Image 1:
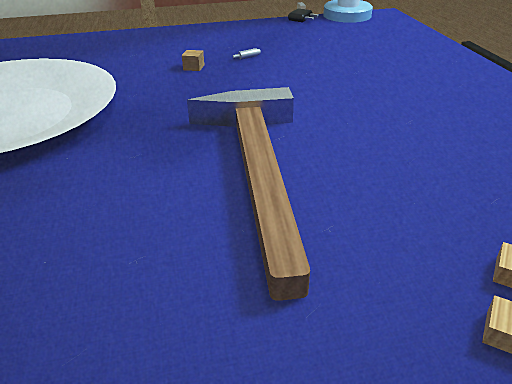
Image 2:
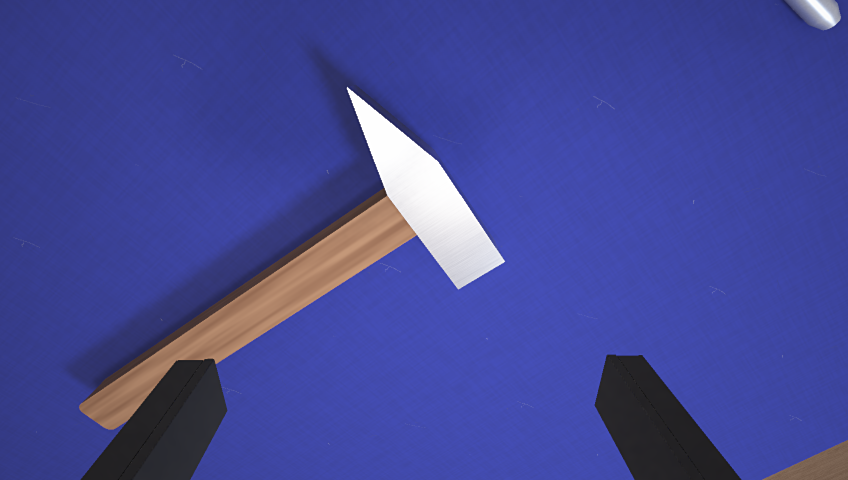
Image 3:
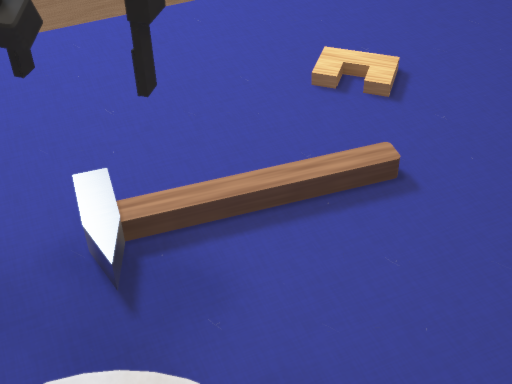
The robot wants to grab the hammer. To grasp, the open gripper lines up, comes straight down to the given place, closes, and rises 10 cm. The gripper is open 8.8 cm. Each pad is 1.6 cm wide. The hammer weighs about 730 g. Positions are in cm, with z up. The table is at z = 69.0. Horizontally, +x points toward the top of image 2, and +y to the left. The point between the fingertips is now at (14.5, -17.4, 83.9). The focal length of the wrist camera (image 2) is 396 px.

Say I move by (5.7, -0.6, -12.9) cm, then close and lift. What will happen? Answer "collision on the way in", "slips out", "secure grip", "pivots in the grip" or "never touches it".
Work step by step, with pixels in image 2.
Open fingertips: (331, 89) and (517, 91)
Their height above the table: 2.0 cm
Way in: clear.
The fingers overlap it by 1.0 cm from their tips.
Width at the pads: 0.9 cm
Once gripped, the pads press on it about 15° from head-on.
Weight: about 730 g
Center of mass: (405, 216), 6.6 cm horizontally from the middle of where it's gripped
That's more twist than the pads can resist.
Answer: pivots in the grip

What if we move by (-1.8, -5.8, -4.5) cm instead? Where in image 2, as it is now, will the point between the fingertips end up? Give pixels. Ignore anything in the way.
(573, 326)

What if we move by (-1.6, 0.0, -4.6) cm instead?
(413, 320)
